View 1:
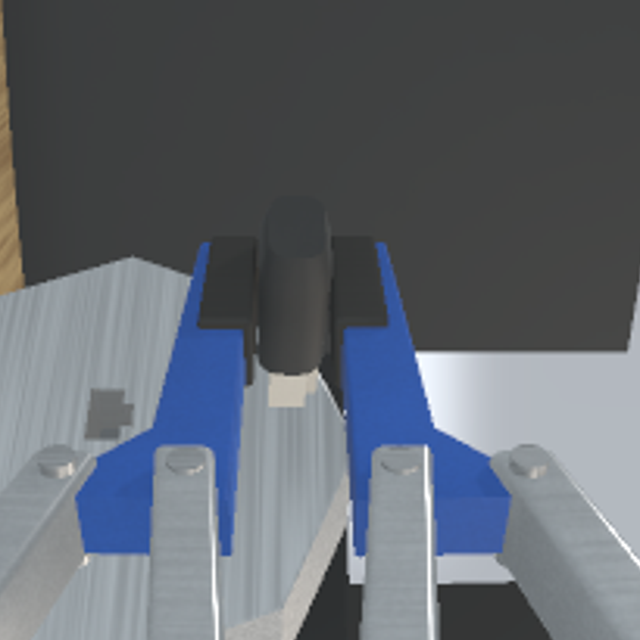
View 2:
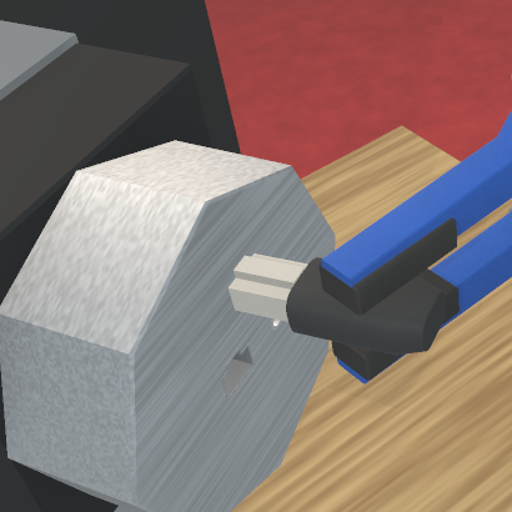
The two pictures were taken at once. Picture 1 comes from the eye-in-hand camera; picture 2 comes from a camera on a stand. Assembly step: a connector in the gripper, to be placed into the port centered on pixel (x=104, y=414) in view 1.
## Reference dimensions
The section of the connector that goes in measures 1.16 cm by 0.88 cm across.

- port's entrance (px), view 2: [238, 372]
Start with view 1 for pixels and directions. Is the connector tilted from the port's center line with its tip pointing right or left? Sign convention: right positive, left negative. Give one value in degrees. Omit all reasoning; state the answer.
-1
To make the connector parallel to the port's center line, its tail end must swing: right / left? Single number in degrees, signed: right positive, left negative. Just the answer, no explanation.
-1
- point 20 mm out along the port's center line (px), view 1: [90, 355]
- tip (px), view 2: [243, 281]
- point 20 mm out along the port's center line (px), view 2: [308, 393]
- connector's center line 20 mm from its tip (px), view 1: [290, 320]
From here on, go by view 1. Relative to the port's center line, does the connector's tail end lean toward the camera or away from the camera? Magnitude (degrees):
3 degrees toward
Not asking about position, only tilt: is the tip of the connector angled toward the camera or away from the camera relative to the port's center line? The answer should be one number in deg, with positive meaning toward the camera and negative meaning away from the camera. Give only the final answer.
-3
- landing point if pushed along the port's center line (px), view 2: [203, 270]
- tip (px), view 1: [286, 381]
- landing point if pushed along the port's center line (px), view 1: [285, 411]
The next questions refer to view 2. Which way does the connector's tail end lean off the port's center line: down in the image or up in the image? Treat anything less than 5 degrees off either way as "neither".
neither
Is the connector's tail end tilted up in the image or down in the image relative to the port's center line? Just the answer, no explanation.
up
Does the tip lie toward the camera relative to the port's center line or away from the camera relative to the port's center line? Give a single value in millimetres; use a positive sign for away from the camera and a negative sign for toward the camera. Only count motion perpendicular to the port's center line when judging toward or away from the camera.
-29.1
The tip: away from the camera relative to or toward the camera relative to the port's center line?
toward
